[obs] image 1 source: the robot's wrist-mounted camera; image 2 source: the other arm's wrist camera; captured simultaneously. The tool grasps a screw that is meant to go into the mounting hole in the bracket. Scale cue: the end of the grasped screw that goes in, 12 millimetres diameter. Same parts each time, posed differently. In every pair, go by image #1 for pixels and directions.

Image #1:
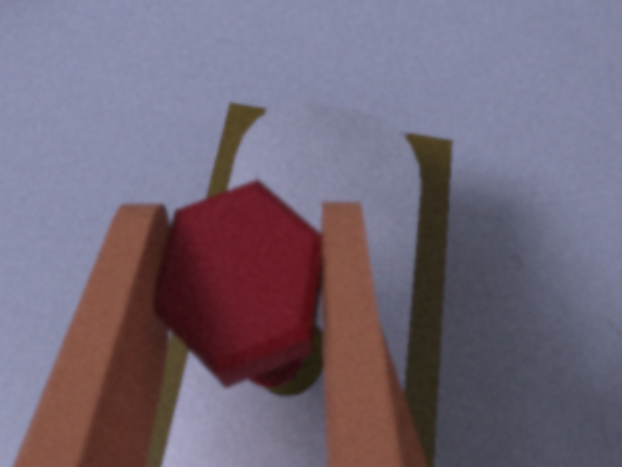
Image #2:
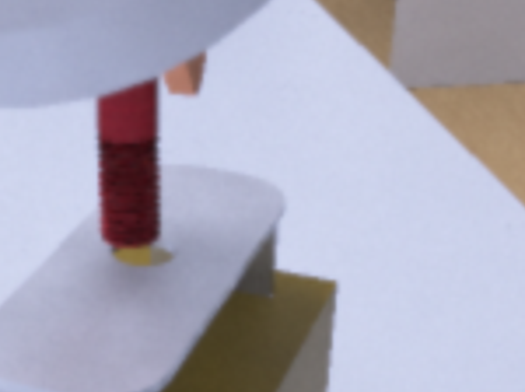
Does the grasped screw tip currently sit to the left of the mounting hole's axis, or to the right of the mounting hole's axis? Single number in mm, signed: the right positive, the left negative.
-3

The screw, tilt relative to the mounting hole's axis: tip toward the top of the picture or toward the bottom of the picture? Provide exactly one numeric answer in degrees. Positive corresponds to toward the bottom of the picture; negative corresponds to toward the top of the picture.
0
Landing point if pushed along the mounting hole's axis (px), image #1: [271, 349]
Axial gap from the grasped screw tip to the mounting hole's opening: 3 mm

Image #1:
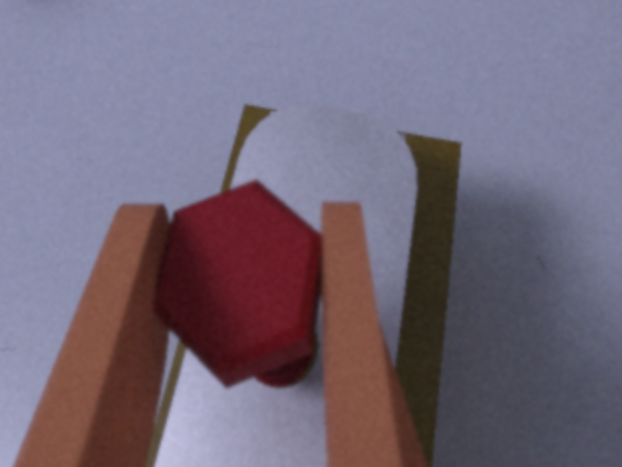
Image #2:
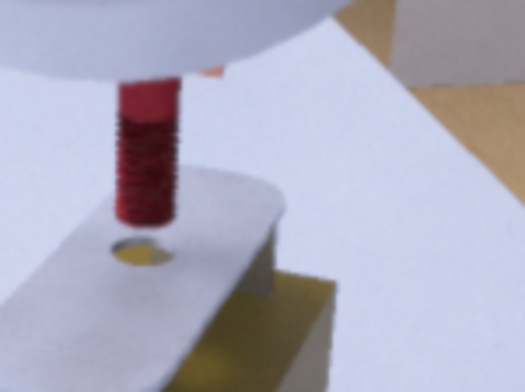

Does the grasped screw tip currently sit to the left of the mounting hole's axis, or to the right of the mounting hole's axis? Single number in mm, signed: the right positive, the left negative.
0

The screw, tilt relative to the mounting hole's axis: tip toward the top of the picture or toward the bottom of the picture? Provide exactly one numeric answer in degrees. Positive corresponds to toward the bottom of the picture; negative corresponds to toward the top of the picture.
0
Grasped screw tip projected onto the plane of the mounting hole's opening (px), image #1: [283, 355]
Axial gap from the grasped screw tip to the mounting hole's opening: 8 mm
